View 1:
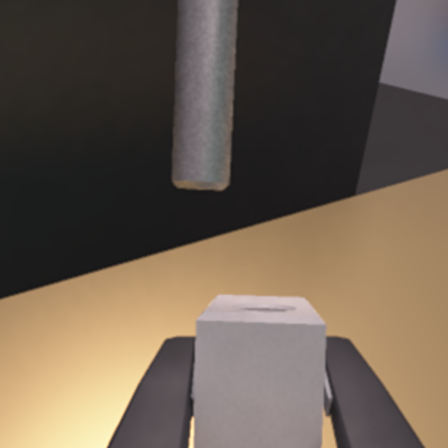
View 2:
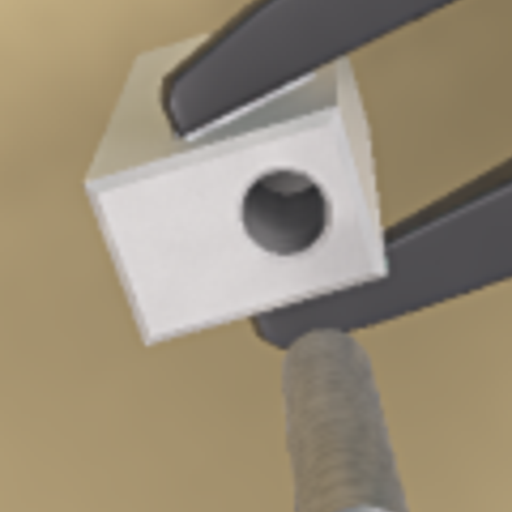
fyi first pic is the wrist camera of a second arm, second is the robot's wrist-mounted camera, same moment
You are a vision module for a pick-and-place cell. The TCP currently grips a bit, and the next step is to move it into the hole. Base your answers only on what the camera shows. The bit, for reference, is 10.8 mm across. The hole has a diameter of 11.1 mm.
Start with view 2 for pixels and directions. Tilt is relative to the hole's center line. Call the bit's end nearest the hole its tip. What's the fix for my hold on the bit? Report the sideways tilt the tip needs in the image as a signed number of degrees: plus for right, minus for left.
3.1°

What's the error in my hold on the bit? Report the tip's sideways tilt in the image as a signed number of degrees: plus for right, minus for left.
-3.1°

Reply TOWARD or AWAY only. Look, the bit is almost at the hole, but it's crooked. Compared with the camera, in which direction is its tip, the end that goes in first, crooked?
AWAY

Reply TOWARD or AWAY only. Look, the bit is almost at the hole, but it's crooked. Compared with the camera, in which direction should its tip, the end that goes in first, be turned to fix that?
TOWARD

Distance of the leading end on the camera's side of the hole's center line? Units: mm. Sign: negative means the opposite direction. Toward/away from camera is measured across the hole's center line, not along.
-12

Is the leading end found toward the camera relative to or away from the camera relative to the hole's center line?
away
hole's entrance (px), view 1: (263, 307)
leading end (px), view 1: (200, 188)
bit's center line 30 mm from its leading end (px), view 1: (207, 22)
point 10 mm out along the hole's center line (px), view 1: (265, 255)
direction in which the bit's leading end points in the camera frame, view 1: [-0.05, 0.99, 0.13]
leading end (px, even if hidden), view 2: (325, 370)
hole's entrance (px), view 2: (283, 215)
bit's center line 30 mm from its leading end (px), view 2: (344, 472)
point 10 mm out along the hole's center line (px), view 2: (282, 240)
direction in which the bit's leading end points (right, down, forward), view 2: [-0.07, -0.47, 0.88]
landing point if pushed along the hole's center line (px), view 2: (324, 303)
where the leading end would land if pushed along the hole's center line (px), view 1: (197, 305)
